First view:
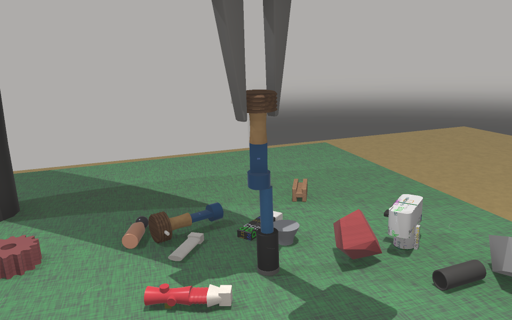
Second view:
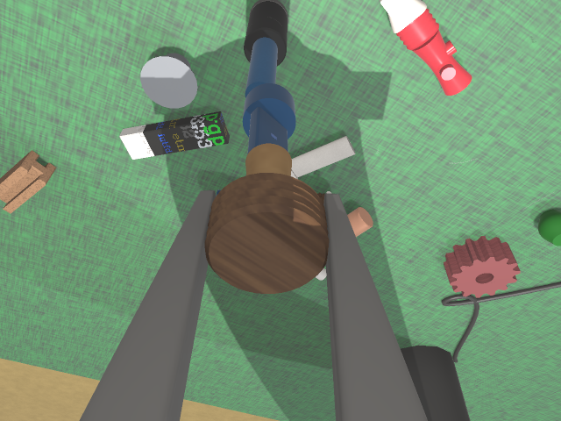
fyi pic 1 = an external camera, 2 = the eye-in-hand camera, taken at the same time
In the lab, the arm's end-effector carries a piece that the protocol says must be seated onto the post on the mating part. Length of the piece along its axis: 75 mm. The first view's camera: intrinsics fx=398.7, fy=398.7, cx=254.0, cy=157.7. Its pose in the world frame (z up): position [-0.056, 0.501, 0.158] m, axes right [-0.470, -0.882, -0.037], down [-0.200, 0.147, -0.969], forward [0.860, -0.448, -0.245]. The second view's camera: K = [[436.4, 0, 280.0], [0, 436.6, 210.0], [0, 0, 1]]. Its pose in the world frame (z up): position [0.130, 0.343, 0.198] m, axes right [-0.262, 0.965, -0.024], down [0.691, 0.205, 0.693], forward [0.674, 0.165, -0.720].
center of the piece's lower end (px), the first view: (259, 185)
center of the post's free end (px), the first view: (265, 186)
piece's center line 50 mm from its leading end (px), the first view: (258, 125)
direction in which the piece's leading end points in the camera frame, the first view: [0.02, 0.95, 0.31]
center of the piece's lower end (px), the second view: (269, 106)
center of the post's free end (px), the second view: (259, 95)
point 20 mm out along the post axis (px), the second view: (256, 126)
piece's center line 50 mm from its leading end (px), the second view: (268, 190)
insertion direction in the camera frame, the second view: [0.02, -0.69, 0.72]
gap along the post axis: 0.8 mm
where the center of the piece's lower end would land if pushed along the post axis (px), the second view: (269, 105)
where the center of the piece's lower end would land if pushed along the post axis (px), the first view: (259, 186)
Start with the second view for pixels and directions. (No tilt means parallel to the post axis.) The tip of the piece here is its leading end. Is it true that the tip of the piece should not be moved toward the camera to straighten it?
No
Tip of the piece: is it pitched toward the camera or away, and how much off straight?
Away, 4°
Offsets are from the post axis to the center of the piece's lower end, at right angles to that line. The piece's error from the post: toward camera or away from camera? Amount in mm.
Away from camera, 3.7 mm.
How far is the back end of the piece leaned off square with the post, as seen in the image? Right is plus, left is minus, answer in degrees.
2°
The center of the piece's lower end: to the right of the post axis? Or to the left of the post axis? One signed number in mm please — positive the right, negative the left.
3.9
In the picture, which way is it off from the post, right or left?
right
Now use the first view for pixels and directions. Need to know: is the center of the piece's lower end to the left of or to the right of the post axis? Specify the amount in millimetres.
left, 5.3 mm
